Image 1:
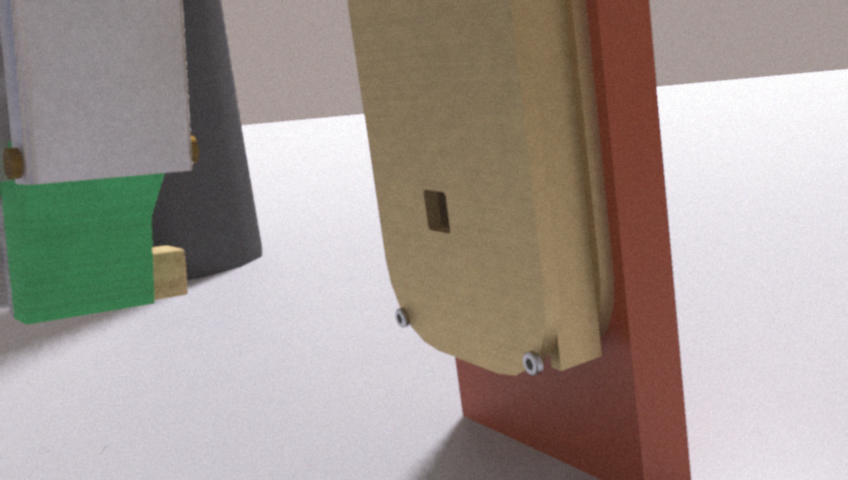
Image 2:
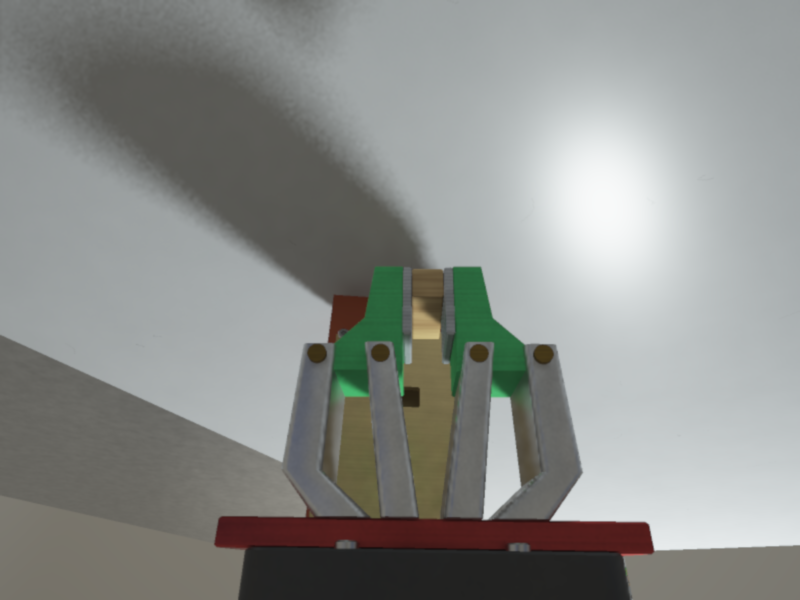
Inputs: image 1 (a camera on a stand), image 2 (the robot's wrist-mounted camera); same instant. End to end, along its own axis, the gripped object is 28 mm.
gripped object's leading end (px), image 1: (177, 269)
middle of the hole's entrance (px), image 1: (436, 211)
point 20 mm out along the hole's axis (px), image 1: (354, 231)
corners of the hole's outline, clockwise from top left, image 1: (422, 189), (445, 192), (450, 234), (428, 229)
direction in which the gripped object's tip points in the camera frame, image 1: [0.80, -0.12, 0.59]
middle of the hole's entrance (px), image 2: (409, 396)
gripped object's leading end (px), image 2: (425, 326)
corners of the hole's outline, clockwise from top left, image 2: (398, 385), (419, 387), (419, 407), (397, 406)
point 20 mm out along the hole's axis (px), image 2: (413, 375)
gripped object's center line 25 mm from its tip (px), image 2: (427, 288)
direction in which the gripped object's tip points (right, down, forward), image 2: [0.02, 0.47, 0.88]
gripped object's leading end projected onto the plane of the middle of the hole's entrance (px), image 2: (408, 399)
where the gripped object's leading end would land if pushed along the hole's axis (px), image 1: (436, 206)
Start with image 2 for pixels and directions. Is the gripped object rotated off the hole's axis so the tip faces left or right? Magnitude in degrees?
right, 4°
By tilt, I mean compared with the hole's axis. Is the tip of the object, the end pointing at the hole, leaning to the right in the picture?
Yes
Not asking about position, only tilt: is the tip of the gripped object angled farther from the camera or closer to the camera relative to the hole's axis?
farther
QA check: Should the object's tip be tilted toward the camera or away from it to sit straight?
The tip should be tilted 7° toward the camera.
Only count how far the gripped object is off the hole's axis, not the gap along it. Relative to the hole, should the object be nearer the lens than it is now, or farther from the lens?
Farther
